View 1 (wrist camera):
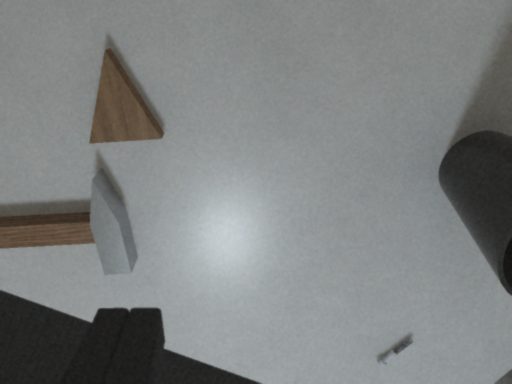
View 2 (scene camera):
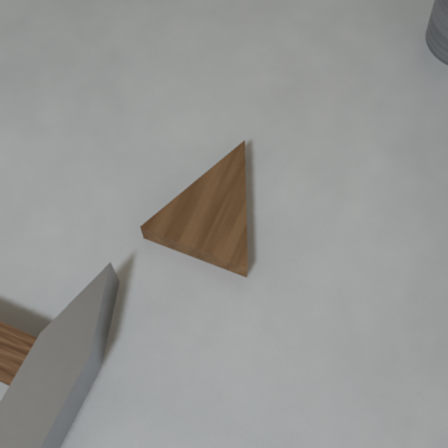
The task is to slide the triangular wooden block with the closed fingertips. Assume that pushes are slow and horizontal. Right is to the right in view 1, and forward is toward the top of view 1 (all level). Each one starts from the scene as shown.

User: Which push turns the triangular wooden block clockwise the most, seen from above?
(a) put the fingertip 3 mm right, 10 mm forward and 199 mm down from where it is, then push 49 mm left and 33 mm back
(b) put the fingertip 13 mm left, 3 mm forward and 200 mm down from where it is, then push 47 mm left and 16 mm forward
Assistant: (a)

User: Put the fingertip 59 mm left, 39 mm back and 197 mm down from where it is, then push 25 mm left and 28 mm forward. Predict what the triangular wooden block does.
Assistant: It slides, and turns clockwise by about 30° (seen from above).

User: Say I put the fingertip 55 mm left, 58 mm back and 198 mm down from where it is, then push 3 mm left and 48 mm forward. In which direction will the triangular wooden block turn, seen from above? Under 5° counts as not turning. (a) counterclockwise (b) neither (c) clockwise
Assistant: b

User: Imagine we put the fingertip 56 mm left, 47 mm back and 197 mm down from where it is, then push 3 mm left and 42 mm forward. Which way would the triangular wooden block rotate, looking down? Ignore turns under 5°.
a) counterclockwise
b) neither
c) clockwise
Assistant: b

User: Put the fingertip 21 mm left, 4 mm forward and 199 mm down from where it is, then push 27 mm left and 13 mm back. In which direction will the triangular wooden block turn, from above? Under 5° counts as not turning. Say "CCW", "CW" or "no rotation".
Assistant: CW

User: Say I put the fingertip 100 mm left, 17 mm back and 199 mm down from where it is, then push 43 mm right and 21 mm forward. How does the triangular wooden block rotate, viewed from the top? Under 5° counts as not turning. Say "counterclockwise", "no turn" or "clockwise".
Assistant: counterclockwise

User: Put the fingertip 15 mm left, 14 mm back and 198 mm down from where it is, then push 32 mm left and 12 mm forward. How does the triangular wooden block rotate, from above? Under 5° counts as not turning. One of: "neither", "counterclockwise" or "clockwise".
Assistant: clockwise

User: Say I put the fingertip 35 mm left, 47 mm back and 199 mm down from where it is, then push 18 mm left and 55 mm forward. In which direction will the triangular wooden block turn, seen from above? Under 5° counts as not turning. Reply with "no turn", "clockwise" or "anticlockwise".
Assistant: anticlockwise

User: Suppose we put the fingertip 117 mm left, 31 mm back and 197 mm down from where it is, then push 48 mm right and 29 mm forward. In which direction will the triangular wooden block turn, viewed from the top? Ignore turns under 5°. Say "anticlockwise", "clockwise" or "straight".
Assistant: anticlockwise
